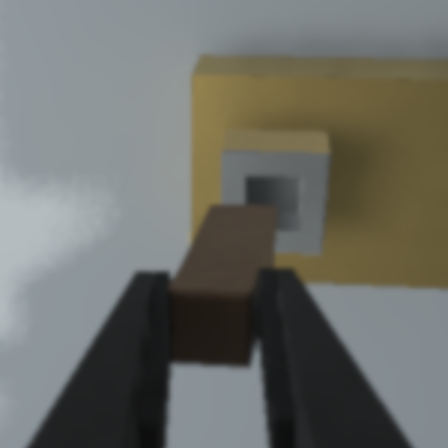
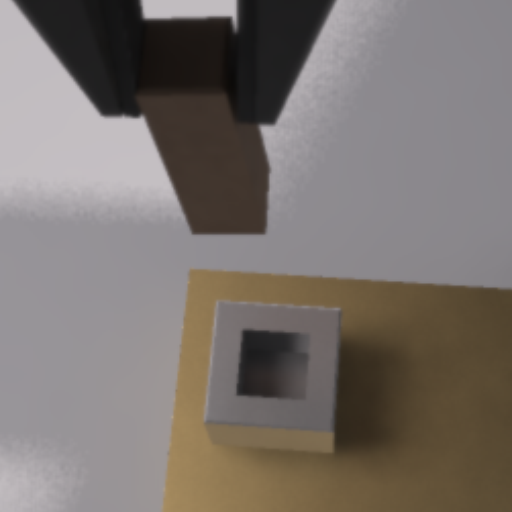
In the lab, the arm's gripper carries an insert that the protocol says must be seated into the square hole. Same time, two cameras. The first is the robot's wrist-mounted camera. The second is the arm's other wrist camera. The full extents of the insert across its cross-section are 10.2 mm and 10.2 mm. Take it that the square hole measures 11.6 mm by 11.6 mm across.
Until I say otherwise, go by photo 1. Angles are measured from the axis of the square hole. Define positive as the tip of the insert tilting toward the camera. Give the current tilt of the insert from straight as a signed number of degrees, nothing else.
-2
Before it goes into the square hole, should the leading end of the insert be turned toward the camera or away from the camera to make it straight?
toward
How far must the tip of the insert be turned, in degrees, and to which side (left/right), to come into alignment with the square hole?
5 degrees, left
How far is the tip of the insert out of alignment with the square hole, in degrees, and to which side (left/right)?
5 degrees, right
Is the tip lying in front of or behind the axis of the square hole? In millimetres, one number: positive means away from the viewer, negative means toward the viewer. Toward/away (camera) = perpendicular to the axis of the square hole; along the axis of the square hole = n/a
-10.0
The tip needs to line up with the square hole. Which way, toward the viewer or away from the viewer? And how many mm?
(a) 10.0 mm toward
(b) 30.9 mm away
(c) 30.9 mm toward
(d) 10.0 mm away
d
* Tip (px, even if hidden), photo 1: x=243, y=235
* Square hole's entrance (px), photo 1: x=273, y=203
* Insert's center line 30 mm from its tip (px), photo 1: x=217, y=308
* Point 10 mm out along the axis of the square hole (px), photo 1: x=272, y=220
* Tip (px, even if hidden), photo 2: x=232, y=202
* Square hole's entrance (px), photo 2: x=273, y=364
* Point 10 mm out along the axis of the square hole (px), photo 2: x=271, y=346
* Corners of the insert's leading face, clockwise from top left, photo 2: x=201, y=173, x=266, y=172, x=263, y=232, x=197, y=232
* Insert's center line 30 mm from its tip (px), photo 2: x=194, y=87
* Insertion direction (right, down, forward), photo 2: [0.05, 0.36, 0.93]
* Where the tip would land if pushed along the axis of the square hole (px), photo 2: x=250, y=306
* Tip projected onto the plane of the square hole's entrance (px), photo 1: x=251, y=155
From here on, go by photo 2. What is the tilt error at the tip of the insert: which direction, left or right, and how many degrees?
Right, 4°
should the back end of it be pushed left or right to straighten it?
right
